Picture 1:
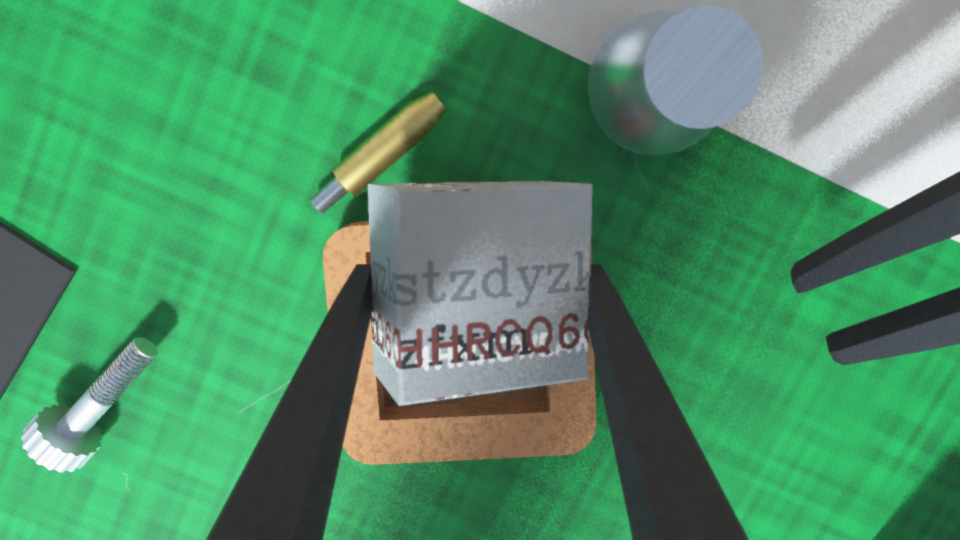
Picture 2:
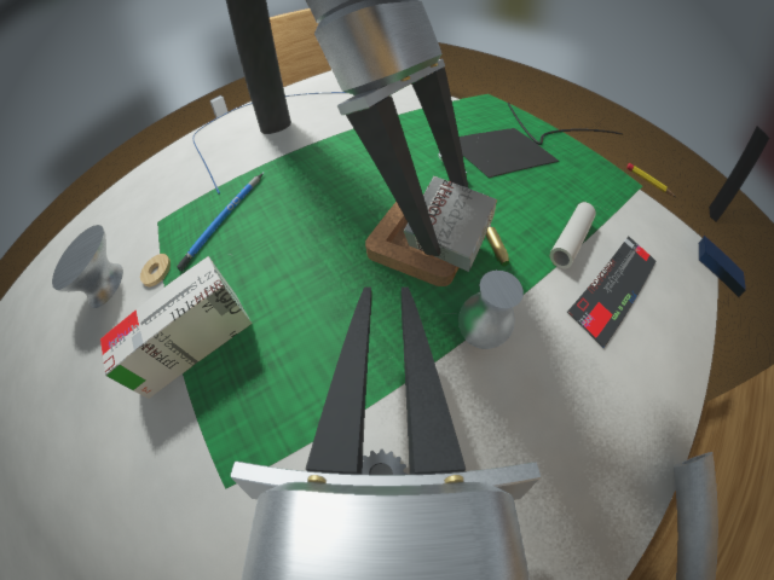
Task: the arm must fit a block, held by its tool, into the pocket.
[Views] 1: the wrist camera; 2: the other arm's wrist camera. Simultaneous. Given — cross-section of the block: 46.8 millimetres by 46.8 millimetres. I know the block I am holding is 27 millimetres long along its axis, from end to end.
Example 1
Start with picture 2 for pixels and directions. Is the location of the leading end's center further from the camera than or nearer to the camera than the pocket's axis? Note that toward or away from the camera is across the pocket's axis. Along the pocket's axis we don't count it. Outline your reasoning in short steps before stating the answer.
Picture 2: leading end at (452, 231), pocket at (428, 230)
Picture 1: leading end at (459, 273), pocket at (459, 333)
Let g be the gap along the axis, d the offset away from picture 2's camera, and s the offset to the right in picture 2
s ≈ 17.5 mm
In picture 2 it looks 1.1 mm out along the axis: 0.71 g + 0.7 d - 0.04 s = 1.1
In picture 1 it looks -1.8 mm across the axis (right is positive): -0.9 d - 0.43 s = -1.8
Solving: g = 8.8 mm, d = -6.4 mm
Answer: Nearer
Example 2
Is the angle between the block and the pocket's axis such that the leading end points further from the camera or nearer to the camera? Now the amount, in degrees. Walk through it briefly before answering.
If it were straight, the block would be seen about 46° from end-on
It's seen about 25° from end-on
Its back end leans 46 - 25 = 21° nearer to the camera, so its leading end points further from the camera
Answer: Further, 21°
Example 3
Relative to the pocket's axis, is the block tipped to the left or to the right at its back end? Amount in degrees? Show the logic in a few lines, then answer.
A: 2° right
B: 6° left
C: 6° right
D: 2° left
Leading end at (452, 231)
20 mm back along its center line: (451, 218)
If it were straight, that would be at (455, 210)
The difference has a component of 3.1 px to the left
At about 1.48 px/mm, that's 3.1 / 1.48 = 2.1 mm
Its back end leans asin(2.1 / 20) = 6° that way, so its leading end points to the right
Answer: B
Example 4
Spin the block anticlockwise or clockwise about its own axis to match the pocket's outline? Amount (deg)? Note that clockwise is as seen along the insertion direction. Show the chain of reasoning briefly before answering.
Across its leading end, its midline runs from (424, 220) to (480, 243)
Matched to the pocket, that would run from (423, 221) to (481, 241)
So it's rolled about 3° clockwise
Answer: Anticlockwise, 3°
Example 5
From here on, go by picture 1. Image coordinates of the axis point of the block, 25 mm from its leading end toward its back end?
(497, 290)
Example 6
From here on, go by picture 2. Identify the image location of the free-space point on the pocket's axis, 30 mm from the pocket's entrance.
(431, 200)
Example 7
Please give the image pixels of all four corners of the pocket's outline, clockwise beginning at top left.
(412, 203), (467, 221), (446, 263), (385, 240)
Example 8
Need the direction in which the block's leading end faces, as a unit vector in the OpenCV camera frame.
[0.21, 0.25, 0.95]
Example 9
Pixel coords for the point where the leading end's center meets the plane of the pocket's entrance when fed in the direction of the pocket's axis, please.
(450, 239)
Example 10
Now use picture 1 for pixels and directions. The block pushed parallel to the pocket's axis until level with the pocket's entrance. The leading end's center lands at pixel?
(460, 267)
